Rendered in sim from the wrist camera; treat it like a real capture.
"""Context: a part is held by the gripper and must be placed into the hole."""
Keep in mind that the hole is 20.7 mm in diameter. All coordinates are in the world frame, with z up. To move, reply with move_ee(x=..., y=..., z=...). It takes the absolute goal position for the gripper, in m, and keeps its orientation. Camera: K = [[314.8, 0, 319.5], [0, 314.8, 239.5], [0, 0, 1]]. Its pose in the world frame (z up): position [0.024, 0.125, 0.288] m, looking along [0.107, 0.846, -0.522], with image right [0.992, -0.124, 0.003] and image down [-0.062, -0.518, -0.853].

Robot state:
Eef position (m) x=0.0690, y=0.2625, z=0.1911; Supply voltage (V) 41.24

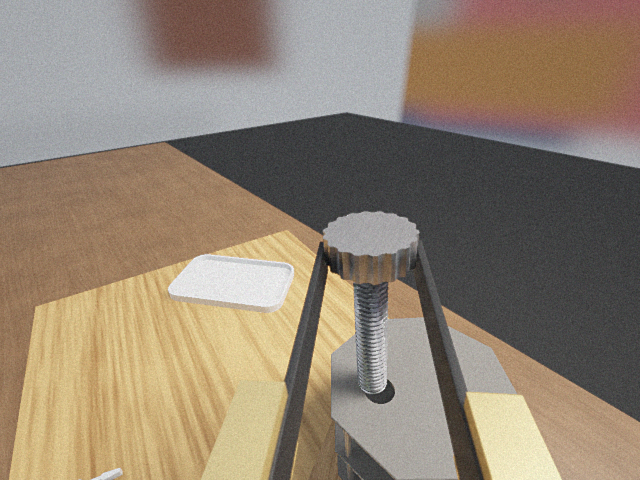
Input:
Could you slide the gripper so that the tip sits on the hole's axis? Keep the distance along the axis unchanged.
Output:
move_ee(x=0.0727, y=0.2575, z=0.1917)
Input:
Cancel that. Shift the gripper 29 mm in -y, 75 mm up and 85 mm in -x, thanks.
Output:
move_ee(x=-0.0160, y=0.2335, z=0.2661)
